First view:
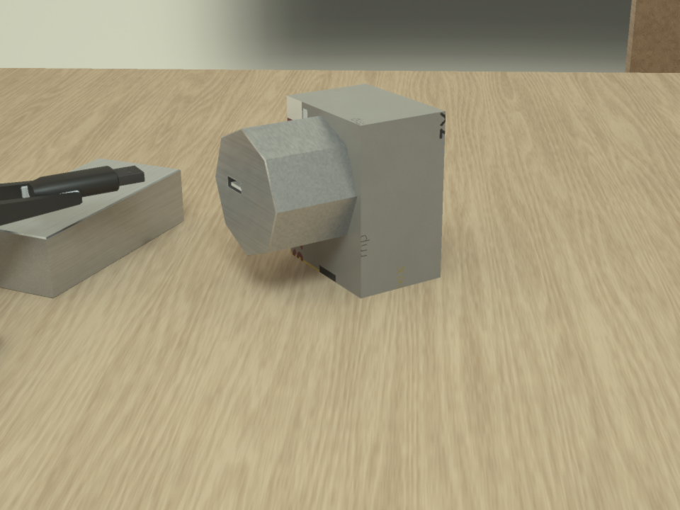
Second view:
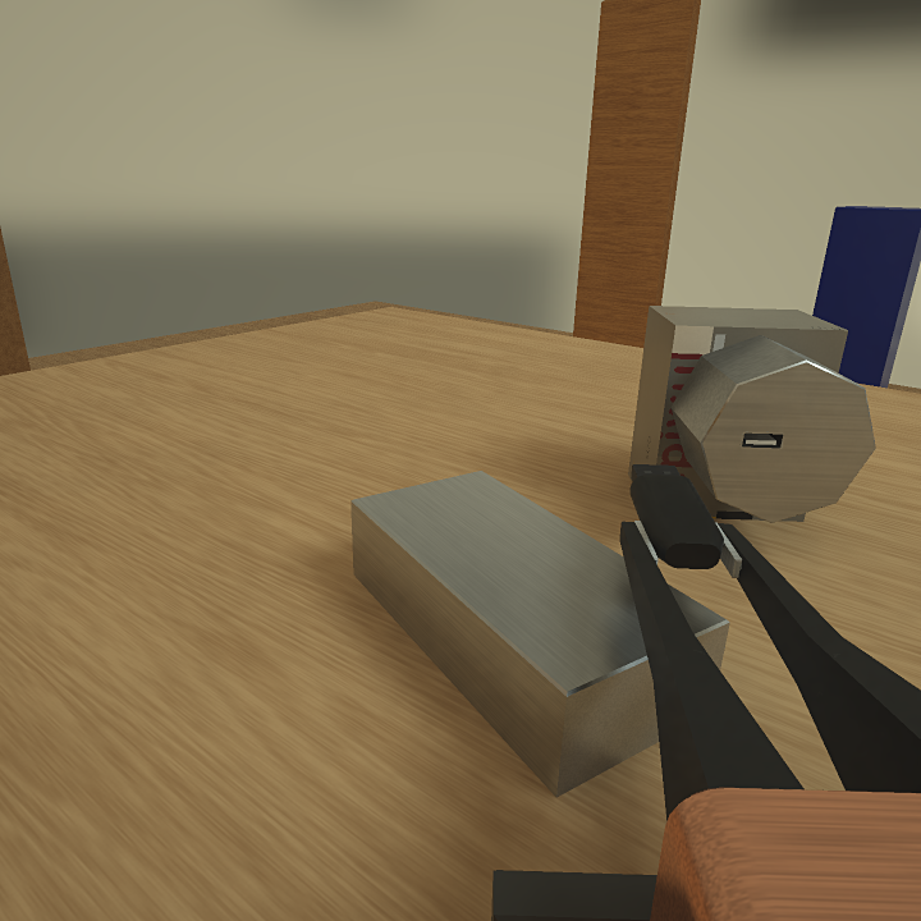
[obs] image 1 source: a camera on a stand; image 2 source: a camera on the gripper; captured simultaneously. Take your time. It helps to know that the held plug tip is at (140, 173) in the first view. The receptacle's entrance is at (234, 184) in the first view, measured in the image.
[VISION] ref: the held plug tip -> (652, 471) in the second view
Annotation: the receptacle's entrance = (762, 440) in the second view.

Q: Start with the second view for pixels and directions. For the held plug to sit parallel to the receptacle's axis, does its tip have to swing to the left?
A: Yes
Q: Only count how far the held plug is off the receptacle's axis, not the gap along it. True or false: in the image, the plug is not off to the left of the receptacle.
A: False
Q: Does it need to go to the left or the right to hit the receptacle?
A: right
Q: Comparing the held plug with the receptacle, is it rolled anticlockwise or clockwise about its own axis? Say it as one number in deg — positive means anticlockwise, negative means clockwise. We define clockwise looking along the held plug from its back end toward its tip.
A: 0.9
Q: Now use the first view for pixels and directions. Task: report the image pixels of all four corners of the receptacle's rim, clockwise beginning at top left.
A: (227, 175), (240, 183), (241, 194), (228, 186)
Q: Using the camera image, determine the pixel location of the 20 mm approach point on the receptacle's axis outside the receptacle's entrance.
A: (190, 193)
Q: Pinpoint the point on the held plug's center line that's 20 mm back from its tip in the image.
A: (95, 181)
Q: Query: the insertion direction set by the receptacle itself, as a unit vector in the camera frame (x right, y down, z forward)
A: [0.85, -0.20, 0.49]
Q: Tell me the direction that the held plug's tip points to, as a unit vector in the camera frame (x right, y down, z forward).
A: [0.87, -0.20, 0.45]
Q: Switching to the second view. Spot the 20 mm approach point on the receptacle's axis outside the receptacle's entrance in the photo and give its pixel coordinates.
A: (788, 464)
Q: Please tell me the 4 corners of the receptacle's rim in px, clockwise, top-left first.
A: (744, 433), (783, 434), (780, 448), (741, 447)
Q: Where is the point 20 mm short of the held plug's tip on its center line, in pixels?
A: (667, 502)
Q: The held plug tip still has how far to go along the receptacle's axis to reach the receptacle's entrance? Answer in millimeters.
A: 25.8 mm
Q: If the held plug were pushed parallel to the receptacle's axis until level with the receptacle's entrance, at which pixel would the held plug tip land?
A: (634, 440)
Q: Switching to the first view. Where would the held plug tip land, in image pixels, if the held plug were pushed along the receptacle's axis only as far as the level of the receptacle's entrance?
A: (194, 163)
